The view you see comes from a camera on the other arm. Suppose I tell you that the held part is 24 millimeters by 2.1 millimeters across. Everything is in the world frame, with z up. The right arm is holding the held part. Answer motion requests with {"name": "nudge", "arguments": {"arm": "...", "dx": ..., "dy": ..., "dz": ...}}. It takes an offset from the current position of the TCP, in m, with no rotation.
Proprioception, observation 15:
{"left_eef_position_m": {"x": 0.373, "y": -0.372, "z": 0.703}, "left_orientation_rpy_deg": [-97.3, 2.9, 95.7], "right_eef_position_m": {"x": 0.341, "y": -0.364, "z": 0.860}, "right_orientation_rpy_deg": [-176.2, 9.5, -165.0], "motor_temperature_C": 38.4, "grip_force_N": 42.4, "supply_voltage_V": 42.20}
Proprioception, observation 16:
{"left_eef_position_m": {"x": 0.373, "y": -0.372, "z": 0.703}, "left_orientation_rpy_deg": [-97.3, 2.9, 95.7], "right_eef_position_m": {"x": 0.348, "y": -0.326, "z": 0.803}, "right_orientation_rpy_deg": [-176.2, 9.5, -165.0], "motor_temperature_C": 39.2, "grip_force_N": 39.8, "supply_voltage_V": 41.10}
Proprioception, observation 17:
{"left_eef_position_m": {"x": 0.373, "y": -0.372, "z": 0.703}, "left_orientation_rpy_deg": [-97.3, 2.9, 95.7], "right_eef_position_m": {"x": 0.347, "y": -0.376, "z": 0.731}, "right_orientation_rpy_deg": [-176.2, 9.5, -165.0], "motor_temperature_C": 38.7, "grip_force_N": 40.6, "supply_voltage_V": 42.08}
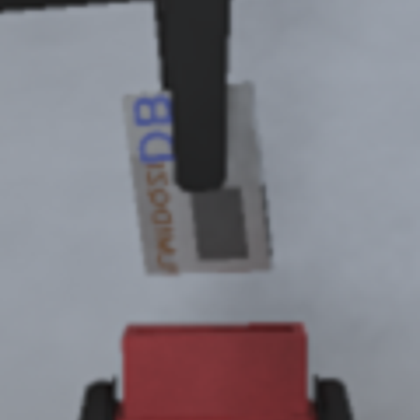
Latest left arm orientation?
[-97.3, 2.9, 95.7]
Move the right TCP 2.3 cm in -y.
{"name": "nudge", "arguments": {"arm": "right", "dx": 0.000, "dy": -0.023, "dz": 0.000}}
